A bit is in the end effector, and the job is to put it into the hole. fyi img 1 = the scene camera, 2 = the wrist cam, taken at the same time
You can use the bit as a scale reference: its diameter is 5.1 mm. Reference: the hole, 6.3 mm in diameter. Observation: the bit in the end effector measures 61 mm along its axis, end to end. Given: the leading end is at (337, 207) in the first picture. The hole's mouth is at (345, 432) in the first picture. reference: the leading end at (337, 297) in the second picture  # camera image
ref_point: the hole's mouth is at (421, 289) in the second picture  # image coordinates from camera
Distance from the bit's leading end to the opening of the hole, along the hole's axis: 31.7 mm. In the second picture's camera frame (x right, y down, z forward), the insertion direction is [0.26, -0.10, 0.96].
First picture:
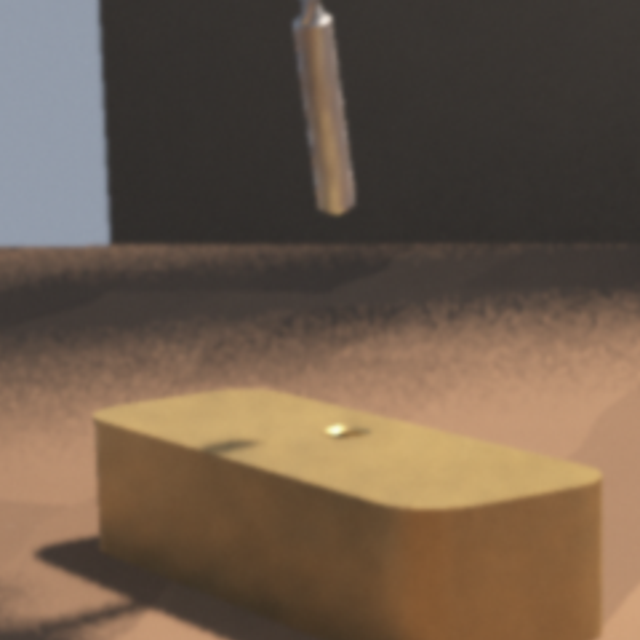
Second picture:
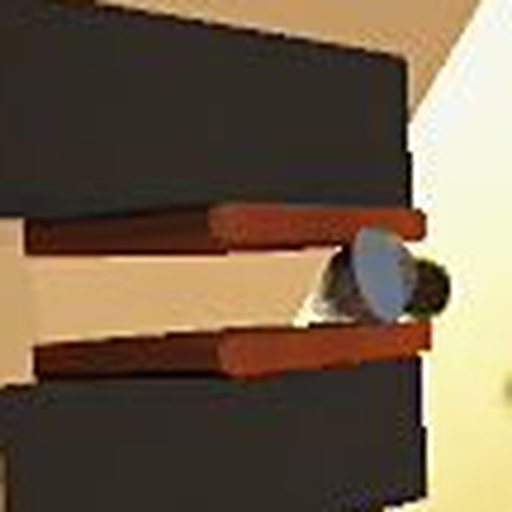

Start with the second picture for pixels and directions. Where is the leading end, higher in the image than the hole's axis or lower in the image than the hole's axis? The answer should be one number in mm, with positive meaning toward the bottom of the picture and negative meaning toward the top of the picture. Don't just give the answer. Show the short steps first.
Leading end at (337, 297), hole at (421, 289)
Gap along the axis ≈ 31.7 mm
Pushed straight in, it lands at (418, 295)
Its miss has a component of 5.4 px toward the bottom of the picture
Scale that way ≈ 9.21 px/mm
Offset = 5.4 / 9.21 = 0.6 mm
Answer: 0.6
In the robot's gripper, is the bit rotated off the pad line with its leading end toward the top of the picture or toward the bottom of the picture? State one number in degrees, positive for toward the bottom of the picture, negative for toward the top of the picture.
1
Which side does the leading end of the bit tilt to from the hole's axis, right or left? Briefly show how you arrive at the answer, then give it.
Leading end at (337, 297)
50 mm back along its center line: (367, 282)
If it were straight, that would be at (106, 305)
The difference has a component of 247.1 px right
At about 15.97 px/mm, that's 247.1 / 15.97 = 15.5 mm
Its back end leans asin(15.5 / 50) = 18° that way, so its leading end points left
Answer: left
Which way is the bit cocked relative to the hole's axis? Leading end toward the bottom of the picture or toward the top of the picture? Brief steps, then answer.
Leading end at (337, 297)
50 mm back along its center line: (367, 282)
If it were straight, that would be at (106, 305)
The difference has a component of 23.1 px toward the top of the picture
At about 16.99 px/mm, that's 23.1 / 16.99 = 1.4 mm
Its back end leans asin(1.4 / 50) = 2° that way, so its leading end points toward the bottom of the picture
Answer: down
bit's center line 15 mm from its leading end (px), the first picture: (323, 105)
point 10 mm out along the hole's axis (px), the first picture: (344, 362)
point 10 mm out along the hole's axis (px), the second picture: (399, 290)
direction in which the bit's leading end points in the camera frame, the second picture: [-0.05, -0.07, 1.00]
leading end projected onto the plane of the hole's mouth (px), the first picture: (342, 431)
